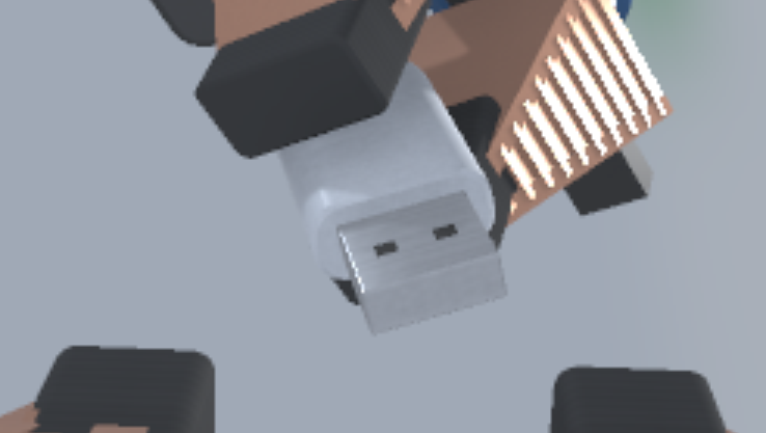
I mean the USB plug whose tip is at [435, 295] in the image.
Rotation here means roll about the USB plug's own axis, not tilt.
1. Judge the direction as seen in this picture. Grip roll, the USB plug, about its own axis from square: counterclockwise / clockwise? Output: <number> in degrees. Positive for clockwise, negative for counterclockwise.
19
